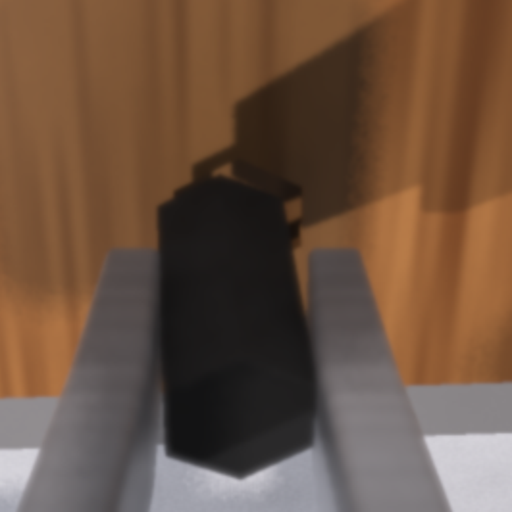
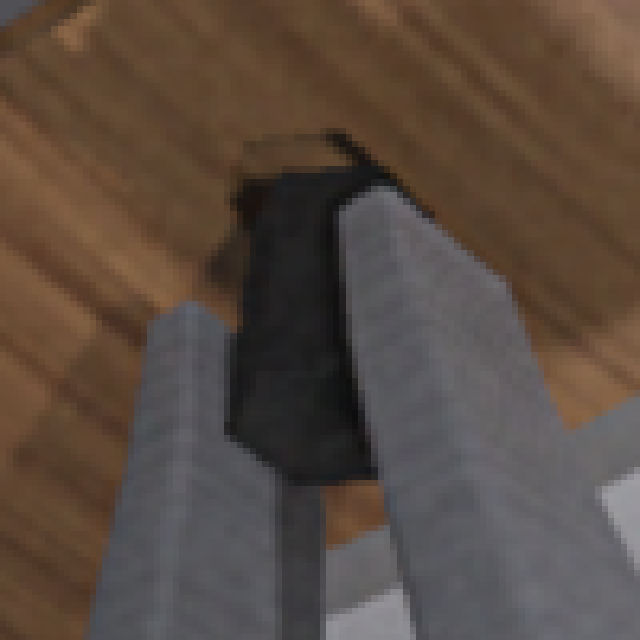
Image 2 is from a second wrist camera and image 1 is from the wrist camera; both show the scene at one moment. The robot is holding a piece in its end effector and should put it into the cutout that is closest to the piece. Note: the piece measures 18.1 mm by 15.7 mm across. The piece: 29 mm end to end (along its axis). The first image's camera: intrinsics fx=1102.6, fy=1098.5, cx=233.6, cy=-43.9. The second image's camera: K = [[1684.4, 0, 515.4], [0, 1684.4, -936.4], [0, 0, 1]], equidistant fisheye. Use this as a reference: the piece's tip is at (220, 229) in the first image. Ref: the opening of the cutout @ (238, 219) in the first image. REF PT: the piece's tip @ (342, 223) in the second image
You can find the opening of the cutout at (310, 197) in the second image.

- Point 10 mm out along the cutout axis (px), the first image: (242, 272)
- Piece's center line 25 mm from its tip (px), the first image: (237, 389)
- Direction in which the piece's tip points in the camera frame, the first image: [-0.08, -0.46, 0.89]
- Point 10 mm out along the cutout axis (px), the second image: (309, 259)
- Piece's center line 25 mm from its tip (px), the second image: (331, 398)
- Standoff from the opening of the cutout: 4.2 mm
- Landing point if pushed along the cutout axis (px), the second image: (342, 197)
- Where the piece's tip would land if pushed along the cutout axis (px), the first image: (219, 207)
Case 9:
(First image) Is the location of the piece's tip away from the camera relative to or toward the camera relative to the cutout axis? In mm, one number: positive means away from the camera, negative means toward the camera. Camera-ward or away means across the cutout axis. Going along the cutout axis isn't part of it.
-2.1
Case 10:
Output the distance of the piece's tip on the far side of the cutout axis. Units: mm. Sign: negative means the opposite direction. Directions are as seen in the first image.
-2.1
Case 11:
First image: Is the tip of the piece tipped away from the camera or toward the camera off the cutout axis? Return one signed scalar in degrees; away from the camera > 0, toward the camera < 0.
-1.3
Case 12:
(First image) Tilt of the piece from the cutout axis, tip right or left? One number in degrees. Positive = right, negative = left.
-2.5
